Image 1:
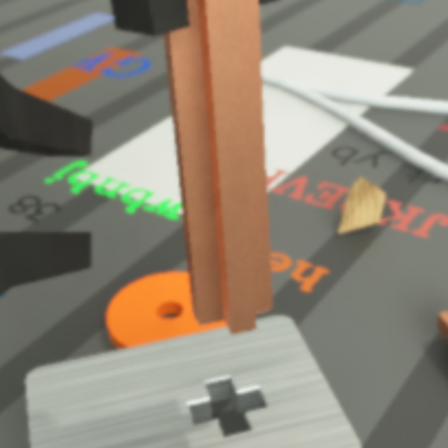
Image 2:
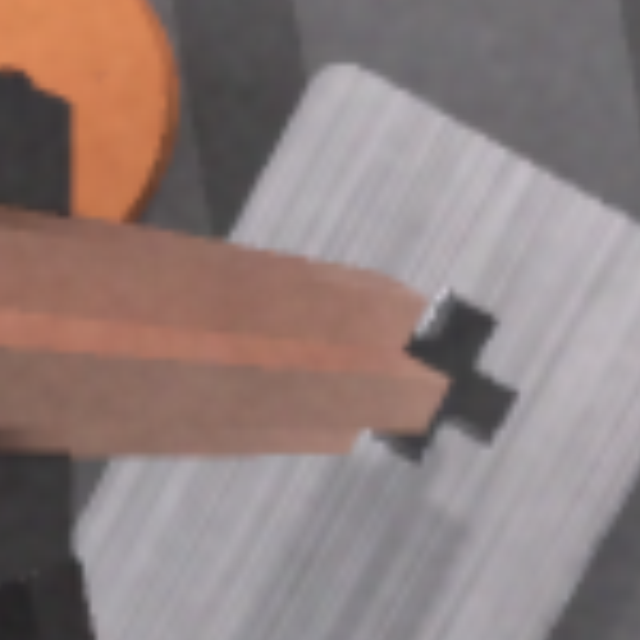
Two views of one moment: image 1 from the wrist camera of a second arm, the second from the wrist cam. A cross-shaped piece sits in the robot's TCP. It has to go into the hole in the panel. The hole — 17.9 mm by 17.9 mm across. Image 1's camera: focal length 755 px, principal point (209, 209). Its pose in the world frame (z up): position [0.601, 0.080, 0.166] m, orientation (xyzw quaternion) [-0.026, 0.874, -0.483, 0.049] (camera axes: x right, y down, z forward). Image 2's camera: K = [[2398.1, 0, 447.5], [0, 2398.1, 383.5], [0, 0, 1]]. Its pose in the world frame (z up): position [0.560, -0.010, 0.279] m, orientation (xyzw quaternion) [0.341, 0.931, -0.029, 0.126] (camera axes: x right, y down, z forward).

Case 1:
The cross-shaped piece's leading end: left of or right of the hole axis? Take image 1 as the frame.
Right
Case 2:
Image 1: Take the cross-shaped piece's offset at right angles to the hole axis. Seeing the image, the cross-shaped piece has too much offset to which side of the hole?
The right
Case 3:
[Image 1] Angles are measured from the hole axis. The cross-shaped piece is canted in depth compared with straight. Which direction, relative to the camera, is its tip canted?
Toward the camera
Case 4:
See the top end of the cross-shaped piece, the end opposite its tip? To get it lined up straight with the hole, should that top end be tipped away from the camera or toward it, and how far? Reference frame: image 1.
Toward the camera, 6 degrees.
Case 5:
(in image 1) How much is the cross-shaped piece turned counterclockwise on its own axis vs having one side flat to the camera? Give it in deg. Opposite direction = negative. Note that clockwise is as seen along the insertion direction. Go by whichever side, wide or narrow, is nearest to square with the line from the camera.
15
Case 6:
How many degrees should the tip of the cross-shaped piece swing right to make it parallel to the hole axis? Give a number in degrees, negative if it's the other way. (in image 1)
-1
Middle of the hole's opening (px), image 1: (227, 404)
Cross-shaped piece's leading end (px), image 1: (232, 314)
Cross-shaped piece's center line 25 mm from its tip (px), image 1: (225, 213)
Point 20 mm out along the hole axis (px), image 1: (223, 342)
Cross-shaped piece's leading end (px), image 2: (368, 363)
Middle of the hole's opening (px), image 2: (431, 378)
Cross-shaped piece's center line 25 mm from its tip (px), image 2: (263, 354)
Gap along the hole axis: 27.4 mm
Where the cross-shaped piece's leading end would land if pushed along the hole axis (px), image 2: (442, 357)
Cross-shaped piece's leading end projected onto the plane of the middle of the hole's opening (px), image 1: (237, 402)
